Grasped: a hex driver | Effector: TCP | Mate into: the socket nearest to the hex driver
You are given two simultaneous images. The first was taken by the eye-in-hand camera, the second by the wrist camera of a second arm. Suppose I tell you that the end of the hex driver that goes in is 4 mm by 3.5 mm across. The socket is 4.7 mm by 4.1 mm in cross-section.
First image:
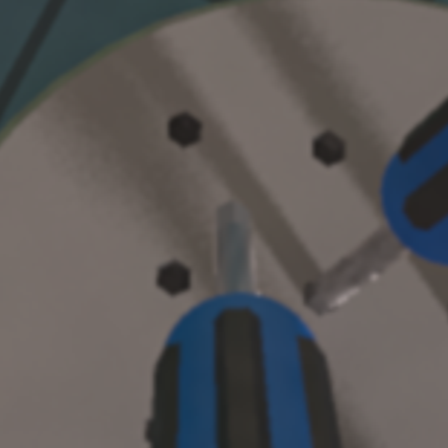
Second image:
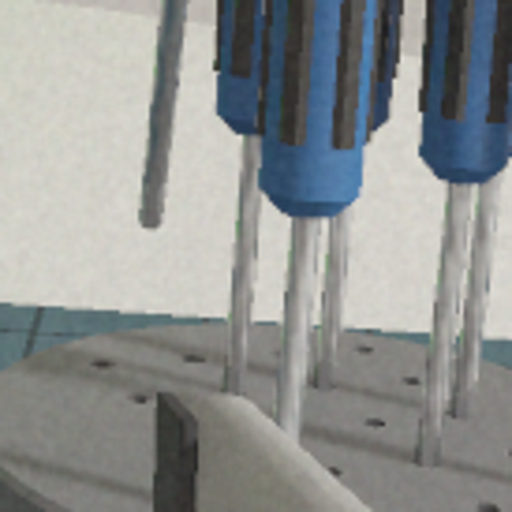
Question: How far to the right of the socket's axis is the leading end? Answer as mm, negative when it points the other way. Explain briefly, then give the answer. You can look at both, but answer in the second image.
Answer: Leading end at [150, 223], socket at [138, 398]
Gap along the axis ≈ 30.6 mm
Pushed straight in, it lands at [137, 398]
Its miss has a component of 0.3 px to the left
Scale that way ≈ 5.89 px/mm
Offset = 0.3 / 5.89 = 0.1 mm
Final answer: -0.1
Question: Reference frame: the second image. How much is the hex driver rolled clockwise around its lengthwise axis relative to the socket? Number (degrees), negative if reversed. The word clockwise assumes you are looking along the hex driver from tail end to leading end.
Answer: -4
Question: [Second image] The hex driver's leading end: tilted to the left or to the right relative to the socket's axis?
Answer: Left
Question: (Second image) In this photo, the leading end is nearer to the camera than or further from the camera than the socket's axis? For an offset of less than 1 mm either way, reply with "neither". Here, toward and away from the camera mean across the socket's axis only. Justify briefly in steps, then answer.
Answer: The second image: leading end at [150, 223], socket at [138, 398]
The first image: leading end at [232, 217], socket at [173, 277]
Let g be the gap along the axis, d the offset away from the second image's camera, and s the offset to the right in the second image
s ≈ 0.0 mm
In the second image it looks 28.8 mm out along the axis: 0.94 g + 0.34 d = 28.8
In the first image it looks 8.9 mm out along the axis: 0.29 g + 0.92 d + 0.27 s = 8.9
Solving: g = 30.6 mm, d = 0.0 mm
Final answer: neither
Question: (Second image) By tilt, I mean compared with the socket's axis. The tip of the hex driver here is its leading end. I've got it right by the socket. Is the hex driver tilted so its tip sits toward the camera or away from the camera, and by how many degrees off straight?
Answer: Tip away from the camera, 30°
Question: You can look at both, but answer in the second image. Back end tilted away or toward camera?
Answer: toward
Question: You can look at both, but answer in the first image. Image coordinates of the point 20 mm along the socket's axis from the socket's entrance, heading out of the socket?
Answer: [210, 239]
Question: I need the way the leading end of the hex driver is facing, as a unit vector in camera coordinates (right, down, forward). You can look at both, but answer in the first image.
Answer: [0.11, -0.16, 0.98]
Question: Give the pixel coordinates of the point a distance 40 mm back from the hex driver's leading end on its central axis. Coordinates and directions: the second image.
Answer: [171, 27]
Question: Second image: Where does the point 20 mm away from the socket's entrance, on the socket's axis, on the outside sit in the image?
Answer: [146, 285]
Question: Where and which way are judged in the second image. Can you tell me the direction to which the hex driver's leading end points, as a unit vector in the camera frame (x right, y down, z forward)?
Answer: [0.02, 0.68, 0.74]
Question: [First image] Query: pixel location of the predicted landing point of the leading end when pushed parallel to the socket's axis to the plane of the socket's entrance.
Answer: [173, 277]
